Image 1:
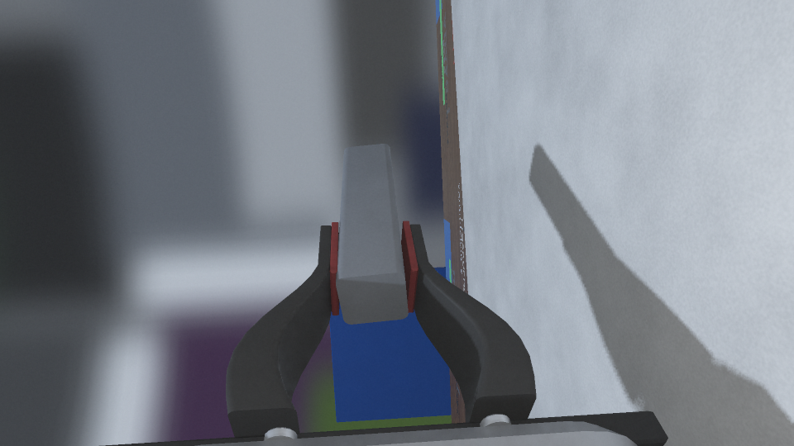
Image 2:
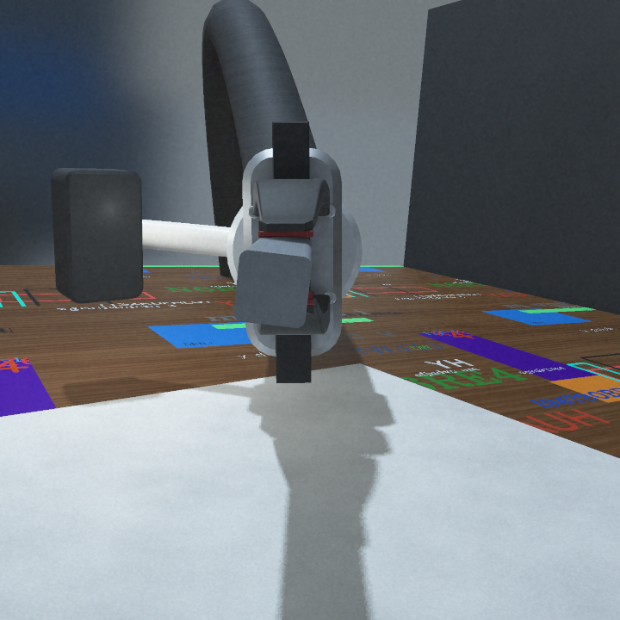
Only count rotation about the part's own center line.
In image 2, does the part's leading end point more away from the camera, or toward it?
toward
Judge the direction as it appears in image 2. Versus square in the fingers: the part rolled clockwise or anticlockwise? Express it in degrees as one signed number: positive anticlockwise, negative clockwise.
-7.4
